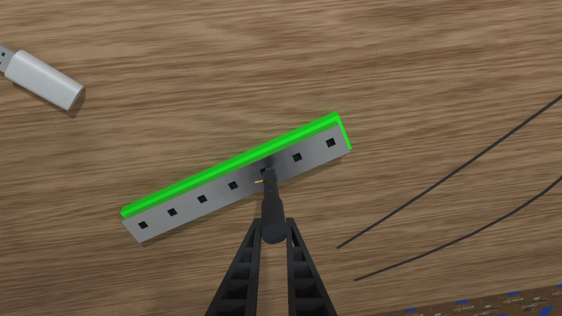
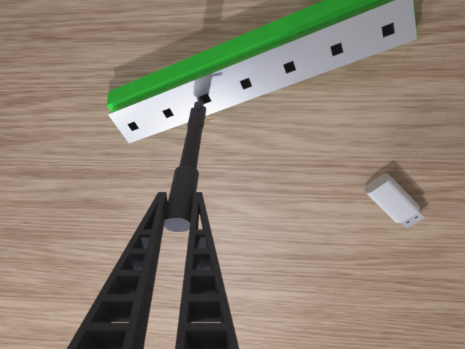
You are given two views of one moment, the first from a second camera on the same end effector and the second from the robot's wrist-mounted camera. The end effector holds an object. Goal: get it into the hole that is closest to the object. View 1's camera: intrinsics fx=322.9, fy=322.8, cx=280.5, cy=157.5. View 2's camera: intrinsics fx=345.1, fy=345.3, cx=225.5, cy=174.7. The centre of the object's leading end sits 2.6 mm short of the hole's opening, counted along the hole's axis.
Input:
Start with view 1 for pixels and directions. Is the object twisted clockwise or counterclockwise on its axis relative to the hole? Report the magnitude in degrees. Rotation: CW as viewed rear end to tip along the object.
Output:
Hard to tell from this view: somewhere between 20° clockwise and 13° counterclockwise. I'd look again from closer, or from another side.

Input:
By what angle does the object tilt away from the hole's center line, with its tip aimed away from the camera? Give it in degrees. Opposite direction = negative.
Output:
7

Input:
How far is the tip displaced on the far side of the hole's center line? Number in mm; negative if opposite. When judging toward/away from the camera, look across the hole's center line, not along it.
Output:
-2

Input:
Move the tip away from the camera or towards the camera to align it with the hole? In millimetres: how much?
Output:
2 mm away

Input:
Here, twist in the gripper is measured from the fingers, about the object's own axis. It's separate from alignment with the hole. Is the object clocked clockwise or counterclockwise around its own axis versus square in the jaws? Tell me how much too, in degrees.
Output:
Unclear from this view: probably between 3° counterclockwise and 35° counterclockwise. A closer look or another angle would help.

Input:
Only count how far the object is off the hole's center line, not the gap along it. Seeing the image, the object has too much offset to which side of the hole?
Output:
The right

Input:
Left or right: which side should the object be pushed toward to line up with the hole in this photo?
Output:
left
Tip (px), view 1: [269, 170]
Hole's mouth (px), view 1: [264, 171]
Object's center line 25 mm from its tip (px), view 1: [270, 184]
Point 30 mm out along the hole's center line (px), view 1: [265, 193]
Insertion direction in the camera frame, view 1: [-0.06, -0.42, 0.90]
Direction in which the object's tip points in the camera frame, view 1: [-0.06, -0.30, 0.95]
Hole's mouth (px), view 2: [205, 99]
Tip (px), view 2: [199, 104]
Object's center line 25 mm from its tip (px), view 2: [194, 132]
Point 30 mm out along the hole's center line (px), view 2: [199, 126]
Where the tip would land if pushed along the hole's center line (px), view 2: [200, 102]
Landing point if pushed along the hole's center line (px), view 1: [269, 168]

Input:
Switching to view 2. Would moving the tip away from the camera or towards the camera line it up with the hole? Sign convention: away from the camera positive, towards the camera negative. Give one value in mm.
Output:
-3

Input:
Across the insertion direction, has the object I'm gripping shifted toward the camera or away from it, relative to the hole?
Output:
It has shifted away from the camera.
